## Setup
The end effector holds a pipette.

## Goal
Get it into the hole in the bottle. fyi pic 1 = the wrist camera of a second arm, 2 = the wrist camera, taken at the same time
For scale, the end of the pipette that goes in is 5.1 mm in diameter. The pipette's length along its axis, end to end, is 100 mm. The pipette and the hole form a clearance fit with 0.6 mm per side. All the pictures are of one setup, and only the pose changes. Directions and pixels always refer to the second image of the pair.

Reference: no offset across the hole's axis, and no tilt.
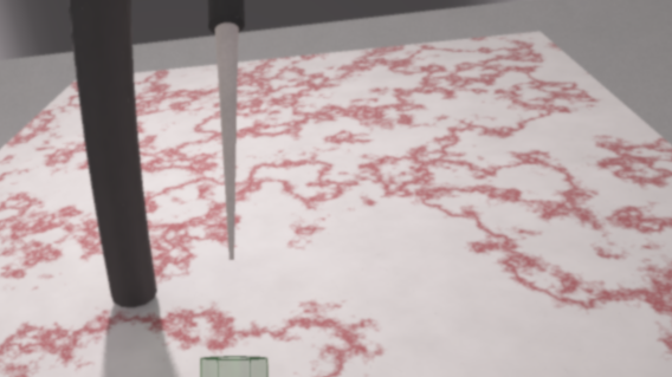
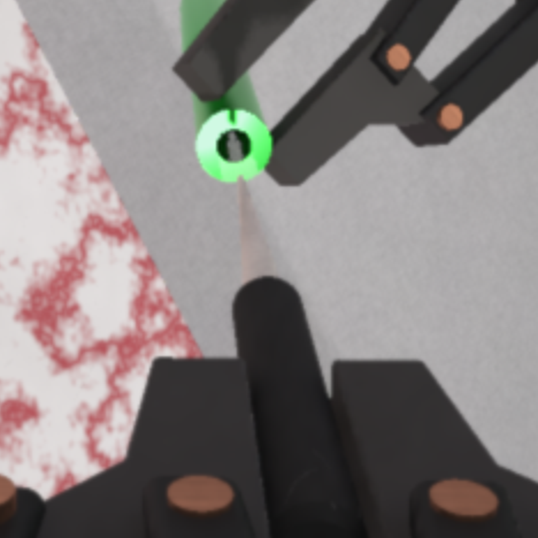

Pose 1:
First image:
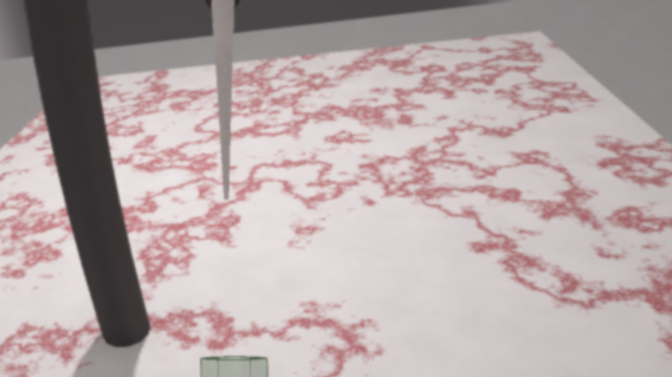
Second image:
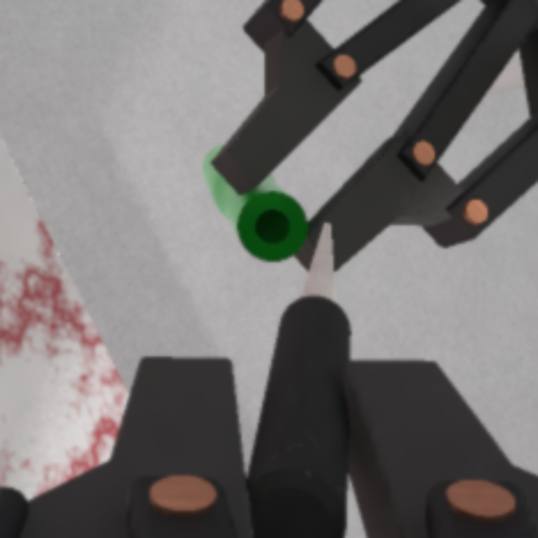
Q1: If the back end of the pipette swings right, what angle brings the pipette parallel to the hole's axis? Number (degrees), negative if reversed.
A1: 9
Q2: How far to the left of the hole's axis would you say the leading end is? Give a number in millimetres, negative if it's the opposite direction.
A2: -6
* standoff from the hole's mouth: 29 mm

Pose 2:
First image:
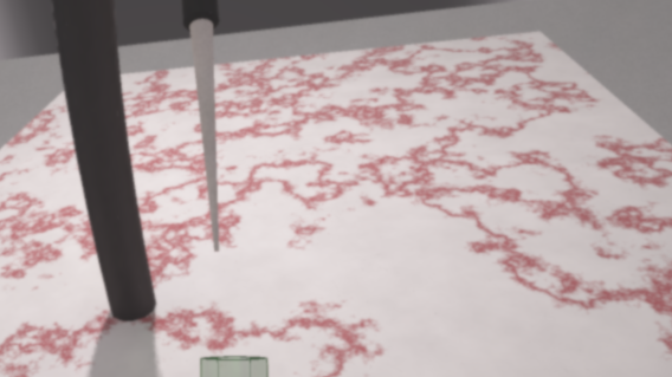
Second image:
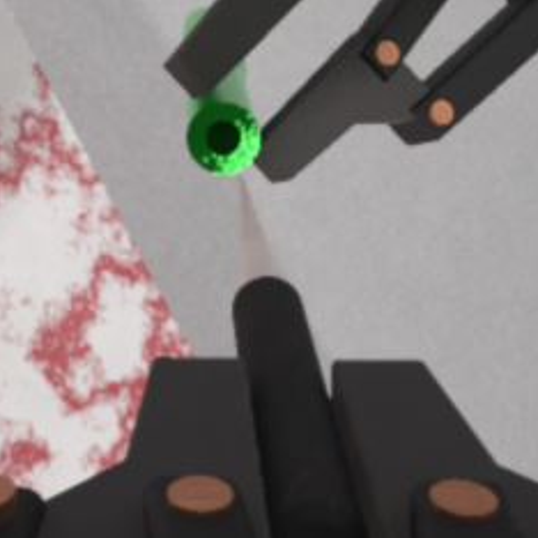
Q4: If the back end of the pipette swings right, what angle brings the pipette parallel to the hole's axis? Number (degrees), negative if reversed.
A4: -1
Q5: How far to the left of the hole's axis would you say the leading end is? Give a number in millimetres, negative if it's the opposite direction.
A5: -2
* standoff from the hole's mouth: 21 mm

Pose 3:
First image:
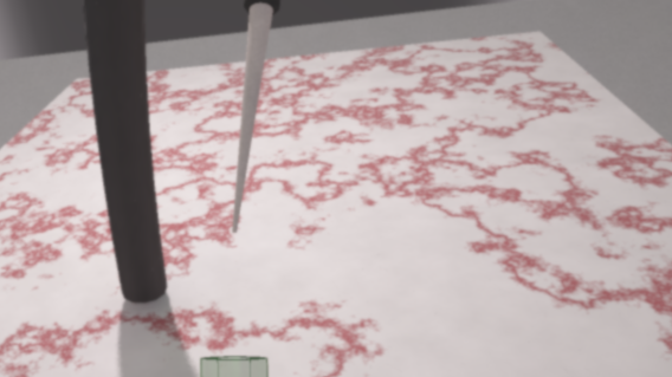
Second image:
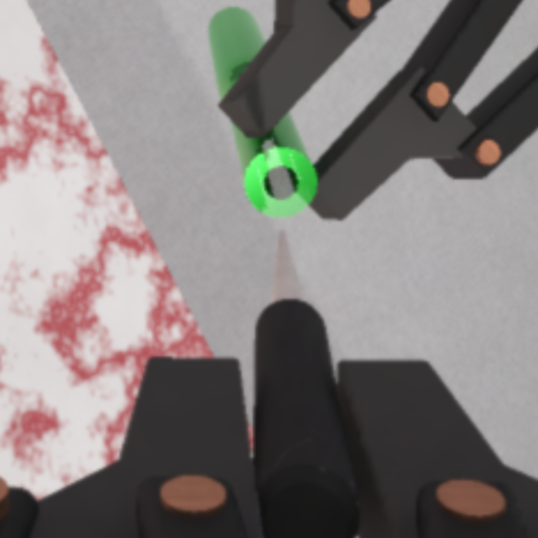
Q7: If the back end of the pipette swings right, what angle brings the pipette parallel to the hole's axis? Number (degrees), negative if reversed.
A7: 2
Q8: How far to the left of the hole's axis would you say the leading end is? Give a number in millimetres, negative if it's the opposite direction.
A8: 2
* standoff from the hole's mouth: 25 mm
